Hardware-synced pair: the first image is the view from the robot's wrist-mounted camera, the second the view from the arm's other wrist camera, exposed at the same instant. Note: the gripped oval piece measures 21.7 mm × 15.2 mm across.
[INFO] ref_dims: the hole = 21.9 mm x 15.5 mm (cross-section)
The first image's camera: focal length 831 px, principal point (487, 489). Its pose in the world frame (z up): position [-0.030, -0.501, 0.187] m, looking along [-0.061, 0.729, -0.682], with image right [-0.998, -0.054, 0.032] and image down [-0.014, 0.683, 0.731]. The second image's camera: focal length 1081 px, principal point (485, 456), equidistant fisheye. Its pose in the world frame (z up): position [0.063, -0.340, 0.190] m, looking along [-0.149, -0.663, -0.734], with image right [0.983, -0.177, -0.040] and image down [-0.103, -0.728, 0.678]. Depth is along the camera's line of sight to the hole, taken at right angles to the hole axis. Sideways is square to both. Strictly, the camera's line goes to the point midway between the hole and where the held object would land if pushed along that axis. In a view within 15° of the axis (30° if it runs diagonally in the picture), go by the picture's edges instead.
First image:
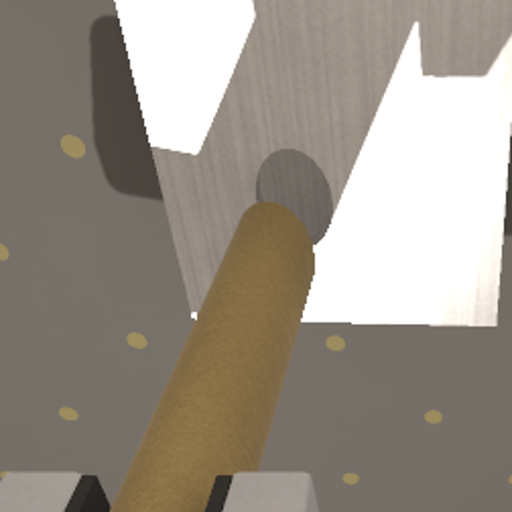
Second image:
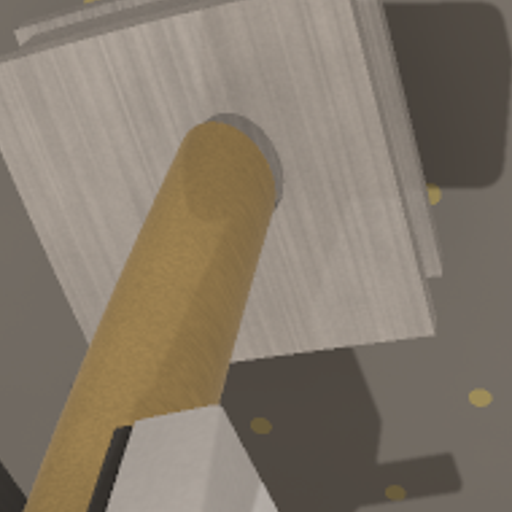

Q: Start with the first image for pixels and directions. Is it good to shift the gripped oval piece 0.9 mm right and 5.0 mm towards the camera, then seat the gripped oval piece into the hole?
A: Not yet. Swing the gripped oval piece's tail end 2.6 deg right, pivoting on its tip. Turn it 3.1 deg clockwise, as seen from its tail end. Then make that move, and slide it straight in.
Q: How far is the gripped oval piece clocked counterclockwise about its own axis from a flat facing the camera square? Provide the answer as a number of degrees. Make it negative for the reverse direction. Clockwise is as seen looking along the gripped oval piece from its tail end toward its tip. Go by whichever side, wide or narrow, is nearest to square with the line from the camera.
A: 26.9
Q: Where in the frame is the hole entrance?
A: (294, 201)
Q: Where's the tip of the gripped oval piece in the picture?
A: (276, 253)
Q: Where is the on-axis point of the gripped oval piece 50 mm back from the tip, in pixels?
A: (218, 415)
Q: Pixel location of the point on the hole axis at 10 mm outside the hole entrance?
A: (288, 226)
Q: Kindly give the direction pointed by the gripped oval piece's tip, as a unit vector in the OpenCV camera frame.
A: [0.00, -0.70, 0.71]
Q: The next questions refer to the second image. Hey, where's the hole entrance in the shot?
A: (238, 168)
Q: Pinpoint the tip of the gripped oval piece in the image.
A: (226, 179)
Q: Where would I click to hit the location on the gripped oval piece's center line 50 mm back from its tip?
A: (154, 381)
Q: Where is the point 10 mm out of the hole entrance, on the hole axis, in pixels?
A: (225, 196)
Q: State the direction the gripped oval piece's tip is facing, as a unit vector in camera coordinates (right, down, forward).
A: [0.00, -0.70, 0.71]
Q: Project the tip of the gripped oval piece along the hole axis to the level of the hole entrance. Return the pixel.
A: (244, 144)
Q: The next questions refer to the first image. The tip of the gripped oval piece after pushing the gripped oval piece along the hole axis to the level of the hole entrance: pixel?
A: (285, 220)
